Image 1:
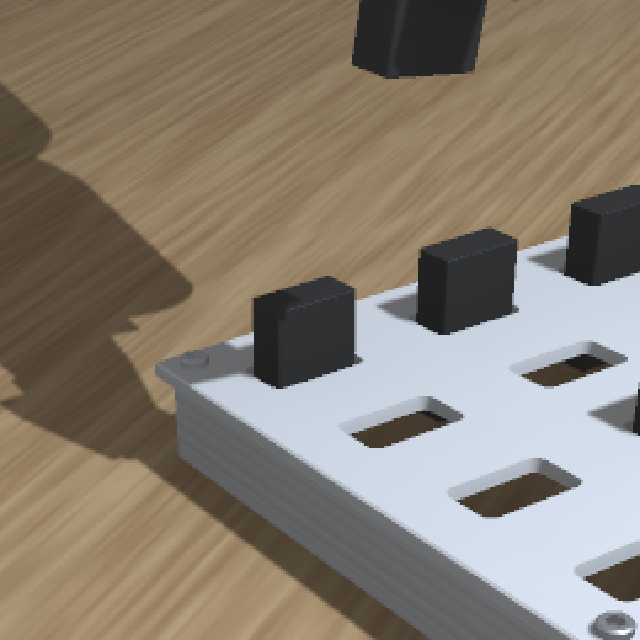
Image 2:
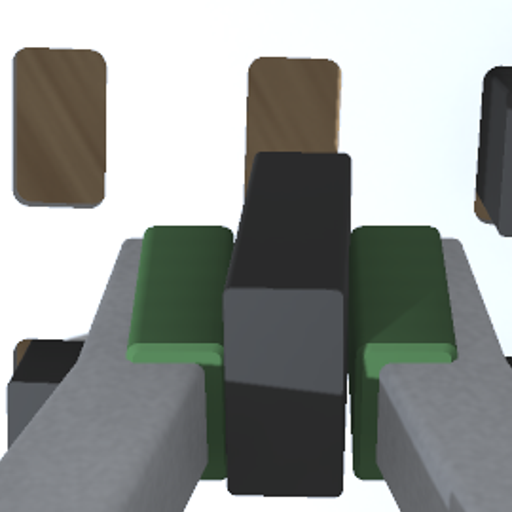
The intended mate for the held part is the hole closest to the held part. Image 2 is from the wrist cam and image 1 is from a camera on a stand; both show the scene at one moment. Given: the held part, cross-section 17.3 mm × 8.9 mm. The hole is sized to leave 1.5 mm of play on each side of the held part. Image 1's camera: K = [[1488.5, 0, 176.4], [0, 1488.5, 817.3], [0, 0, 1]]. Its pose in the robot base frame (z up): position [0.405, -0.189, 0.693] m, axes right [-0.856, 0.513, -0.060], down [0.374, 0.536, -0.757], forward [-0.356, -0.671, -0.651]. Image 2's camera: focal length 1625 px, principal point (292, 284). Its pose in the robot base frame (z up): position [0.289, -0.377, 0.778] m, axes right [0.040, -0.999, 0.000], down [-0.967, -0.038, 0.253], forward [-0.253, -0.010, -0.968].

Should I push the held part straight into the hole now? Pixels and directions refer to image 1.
Not yet. Tilt the held part's tail end 8 deg left and 3 deg toward the camera, pivoting on its tip. Turn it 2 deg clockwise, as seen from its tail end. Then guide it straight in.
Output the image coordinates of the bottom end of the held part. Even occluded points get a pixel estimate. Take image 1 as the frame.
(412, 68)
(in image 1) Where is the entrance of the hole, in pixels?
(401, 421)
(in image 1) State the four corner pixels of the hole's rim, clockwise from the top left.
(333, 425), (426, 393), (469, 417), (374, 450)
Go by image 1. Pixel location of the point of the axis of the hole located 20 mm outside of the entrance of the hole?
(405, 307)
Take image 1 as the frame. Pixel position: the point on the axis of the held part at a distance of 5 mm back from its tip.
(419, 31)
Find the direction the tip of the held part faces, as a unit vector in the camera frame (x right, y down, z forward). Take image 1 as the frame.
[-0.08, 0.78, 0.62]
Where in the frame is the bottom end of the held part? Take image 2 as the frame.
(302, 241)
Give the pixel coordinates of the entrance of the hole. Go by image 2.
(292, 138)
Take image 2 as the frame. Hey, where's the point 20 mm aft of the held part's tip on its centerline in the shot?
(292, 329)
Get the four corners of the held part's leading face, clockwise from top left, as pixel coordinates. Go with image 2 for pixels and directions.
(253, 151), (351, 152), (349, 327), (256, 325)
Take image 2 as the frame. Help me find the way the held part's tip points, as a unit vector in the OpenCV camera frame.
[0.05, -0.38, 0.92]
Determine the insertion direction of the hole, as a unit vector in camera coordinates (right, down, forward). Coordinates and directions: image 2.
[0.00, -0.25, 0.97]
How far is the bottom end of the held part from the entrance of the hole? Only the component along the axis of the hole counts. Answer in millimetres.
55.9 mm
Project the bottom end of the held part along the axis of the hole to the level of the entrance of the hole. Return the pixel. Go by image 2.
(299, 140)
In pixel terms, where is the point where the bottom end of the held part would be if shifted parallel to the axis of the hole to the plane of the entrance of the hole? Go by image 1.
(399, 419)
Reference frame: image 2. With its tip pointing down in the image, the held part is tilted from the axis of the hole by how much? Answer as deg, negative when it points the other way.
-8
